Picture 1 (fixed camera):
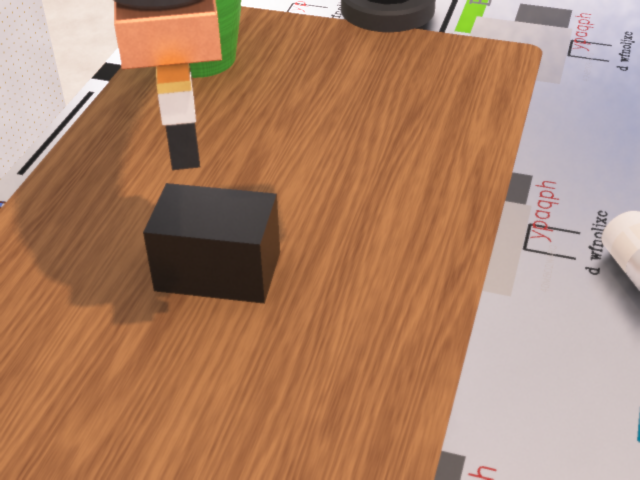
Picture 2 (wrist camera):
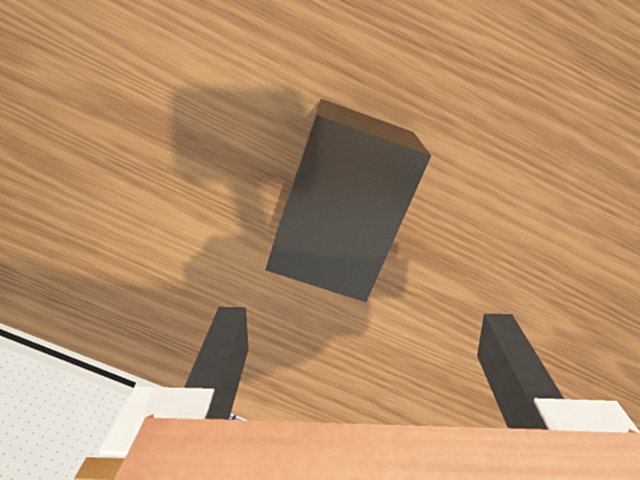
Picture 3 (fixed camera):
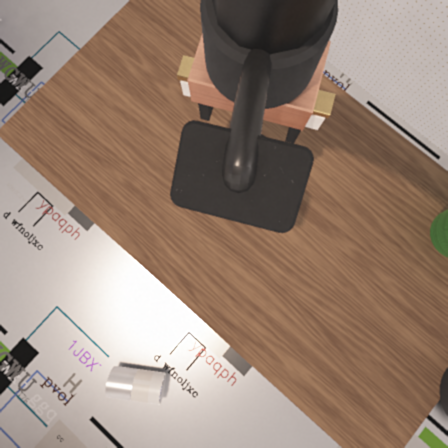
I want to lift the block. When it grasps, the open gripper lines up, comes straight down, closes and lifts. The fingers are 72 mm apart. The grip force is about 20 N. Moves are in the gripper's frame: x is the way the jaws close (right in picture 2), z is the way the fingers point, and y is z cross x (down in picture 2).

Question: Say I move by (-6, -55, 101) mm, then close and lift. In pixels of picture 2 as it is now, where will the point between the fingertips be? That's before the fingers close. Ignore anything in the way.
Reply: (344, 104)

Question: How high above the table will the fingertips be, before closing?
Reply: 25 mm

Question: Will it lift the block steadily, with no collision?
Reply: No.

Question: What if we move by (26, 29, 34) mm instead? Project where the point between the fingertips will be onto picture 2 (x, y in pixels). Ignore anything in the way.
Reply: (419, 346)

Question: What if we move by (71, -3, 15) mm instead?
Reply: (576, 304)
